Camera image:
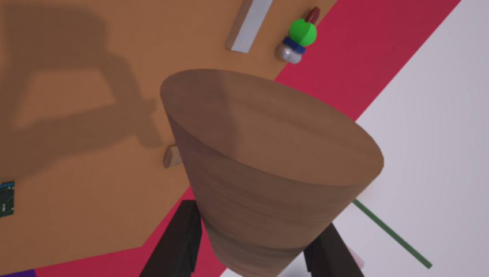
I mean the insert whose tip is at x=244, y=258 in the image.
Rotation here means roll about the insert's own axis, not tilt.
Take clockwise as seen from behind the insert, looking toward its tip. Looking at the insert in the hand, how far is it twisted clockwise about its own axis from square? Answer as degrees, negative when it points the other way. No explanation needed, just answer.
+25
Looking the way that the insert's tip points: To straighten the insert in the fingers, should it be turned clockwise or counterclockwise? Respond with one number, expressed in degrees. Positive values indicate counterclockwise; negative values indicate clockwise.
+25
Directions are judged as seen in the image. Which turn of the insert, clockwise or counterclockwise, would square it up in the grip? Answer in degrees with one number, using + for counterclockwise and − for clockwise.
+25
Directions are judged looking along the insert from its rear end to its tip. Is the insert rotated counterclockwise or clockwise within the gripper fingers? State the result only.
clockwise
